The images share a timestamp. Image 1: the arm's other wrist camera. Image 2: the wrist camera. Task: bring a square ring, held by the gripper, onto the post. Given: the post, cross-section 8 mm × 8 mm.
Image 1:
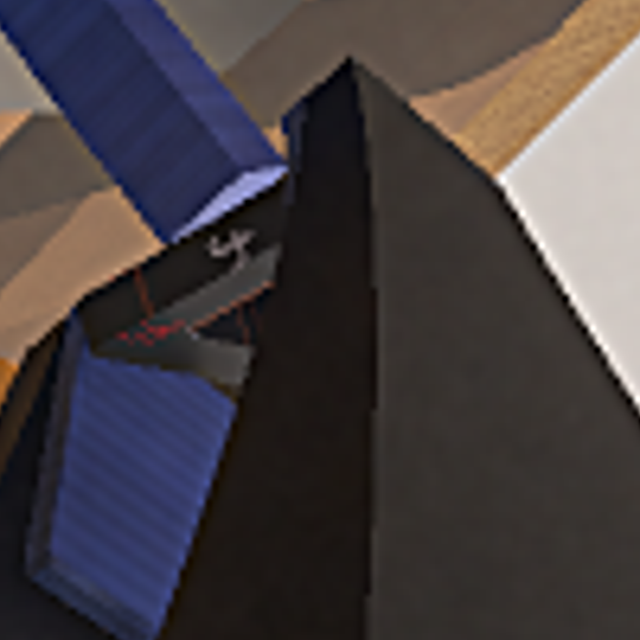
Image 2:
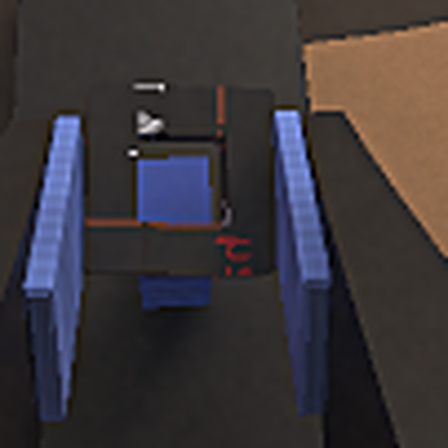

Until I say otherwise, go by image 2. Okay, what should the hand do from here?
Swing the square ring's tail end 10 degrees left and 18 degrees away from the camera, pivoting on its leading end. Shift the square ring 1.4 mm away from the camera. Then push it straight on.
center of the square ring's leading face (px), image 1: [254, 262]
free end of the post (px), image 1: [228, 206]
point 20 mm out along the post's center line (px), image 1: [406, 428]
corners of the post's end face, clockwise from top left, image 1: [163, 247], [243, 173], [290, 166], [213, 236]
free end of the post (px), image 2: [170, 192]
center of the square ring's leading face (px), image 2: [175, 184]
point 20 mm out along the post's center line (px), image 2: [165, 95]
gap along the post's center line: 4.5 mm
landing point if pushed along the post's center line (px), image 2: [176, 203]
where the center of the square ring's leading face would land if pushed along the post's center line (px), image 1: [214, 212]

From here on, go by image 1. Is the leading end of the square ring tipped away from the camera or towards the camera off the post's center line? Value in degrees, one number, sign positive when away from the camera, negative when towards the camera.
13

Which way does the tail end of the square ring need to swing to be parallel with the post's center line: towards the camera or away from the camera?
away
